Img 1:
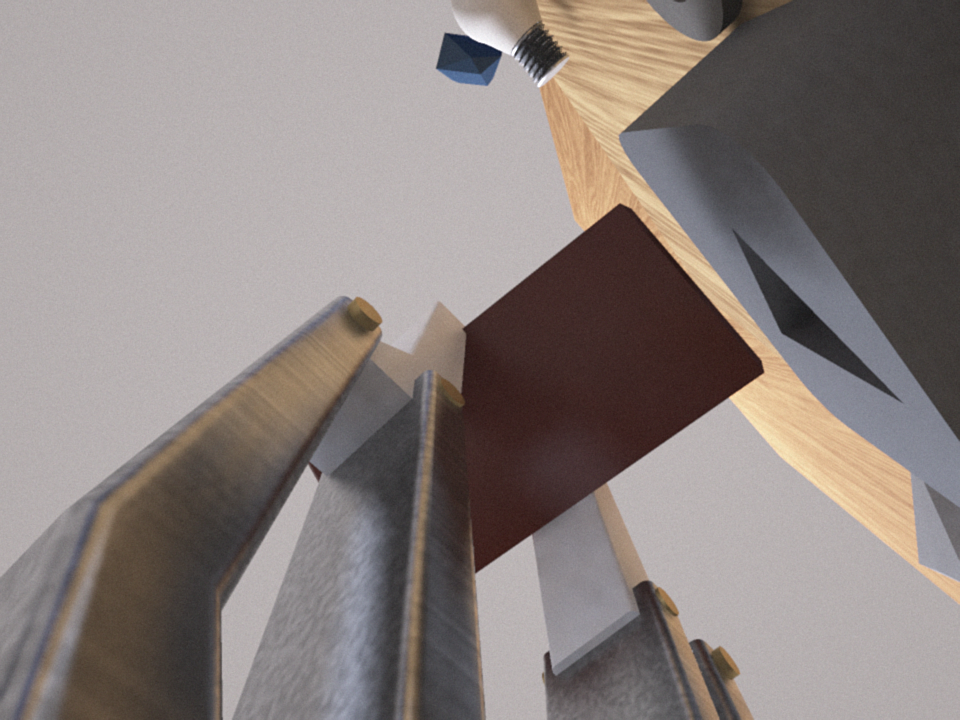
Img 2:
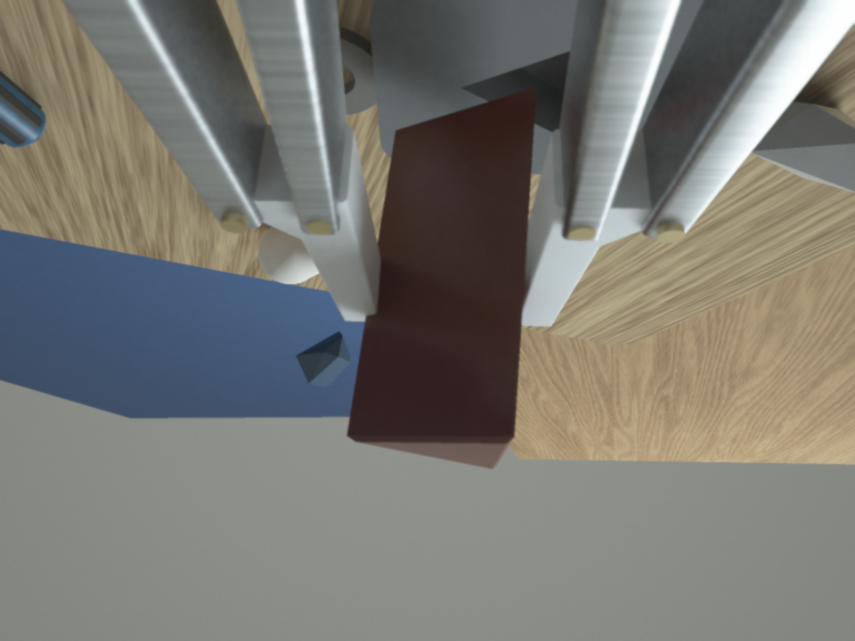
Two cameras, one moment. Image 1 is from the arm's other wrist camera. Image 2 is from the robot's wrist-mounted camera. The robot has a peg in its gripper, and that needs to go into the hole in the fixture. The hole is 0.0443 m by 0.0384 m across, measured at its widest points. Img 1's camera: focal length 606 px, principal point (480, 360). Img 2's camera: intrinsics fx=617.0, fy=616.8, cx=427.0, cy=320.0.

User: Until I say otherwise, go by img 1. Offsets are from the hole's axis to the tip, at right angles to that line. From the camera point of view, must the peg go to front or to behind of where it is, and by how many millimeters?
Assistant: To behind, 5.7 mm
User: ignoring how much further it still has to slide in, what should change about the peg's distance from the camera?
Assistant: make it farther
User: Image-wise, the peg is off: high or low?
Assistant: High
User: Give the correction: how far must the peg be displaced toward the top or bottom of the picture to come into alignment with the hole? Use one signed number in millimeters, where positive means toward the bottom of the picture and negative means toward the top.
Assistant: +18.0 mm
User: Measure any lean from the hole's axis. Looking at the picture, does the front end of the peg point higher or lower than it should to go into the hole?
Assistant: lower
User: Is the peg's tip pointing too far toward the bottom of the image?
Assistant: Yes
